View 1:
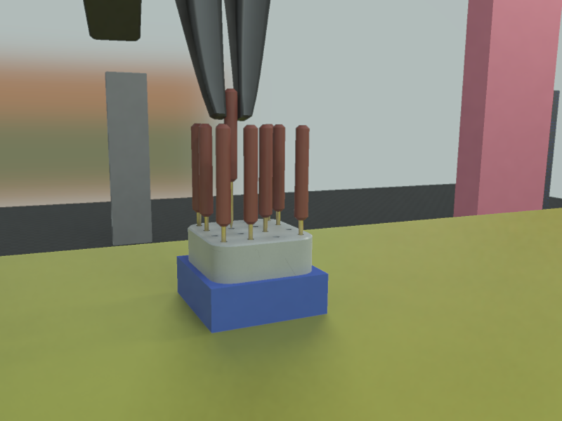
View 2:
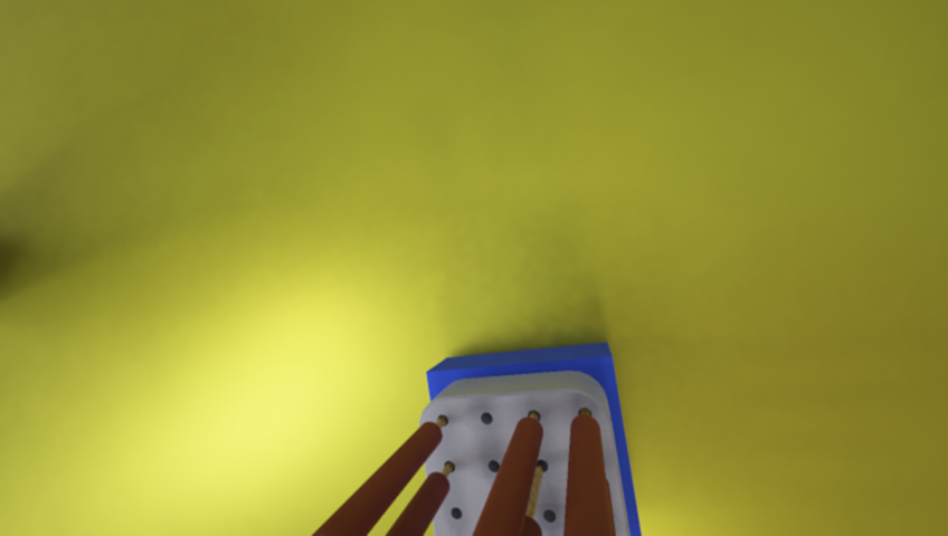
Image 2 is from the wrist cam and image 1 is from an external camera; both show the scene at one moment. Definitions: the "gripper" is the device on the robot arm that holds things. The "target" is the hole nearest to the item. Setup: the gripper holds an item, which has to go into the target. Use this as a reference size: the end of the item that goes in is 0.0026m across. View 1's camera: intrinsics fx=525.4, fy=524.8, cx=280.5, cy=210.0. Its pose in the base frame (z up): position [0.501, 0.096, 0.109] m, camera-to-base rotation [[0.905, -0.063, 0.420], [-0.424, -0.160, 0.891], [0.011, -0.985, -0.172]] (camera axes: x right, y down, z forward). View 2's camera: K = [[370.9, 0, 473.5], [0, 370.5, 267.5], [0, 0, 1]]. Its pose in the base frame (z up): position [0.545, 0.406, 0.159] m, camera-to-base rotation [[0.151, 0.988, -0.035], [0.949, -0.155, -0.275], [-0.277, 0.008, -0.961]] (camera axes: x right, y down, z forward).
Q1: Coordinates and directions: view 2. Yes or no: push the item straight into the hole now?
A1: Yes. It's lined up and straight, so slide it straight in.
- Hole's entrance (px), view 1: (231,228)
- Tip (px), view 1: (231,228)
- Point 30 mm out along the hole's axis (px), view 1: (231,178)
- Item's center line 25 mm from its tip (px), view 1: (230,186)
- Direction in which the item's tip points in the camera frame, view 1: [-0.01, 0.98, 0.18]
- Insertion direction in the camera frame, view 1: [-0.01, 0.99, 0.17]
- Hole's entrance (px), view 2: (541,466)
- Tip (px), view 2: (540,465)
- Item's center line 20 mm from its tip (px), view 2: (531,505)
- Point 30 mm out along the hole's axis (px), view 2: (528,534)
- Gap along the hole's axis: 0.2 mm
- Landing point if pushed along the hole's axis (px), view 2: (540,465)
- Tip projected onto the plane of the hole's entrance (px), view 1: (231,228)
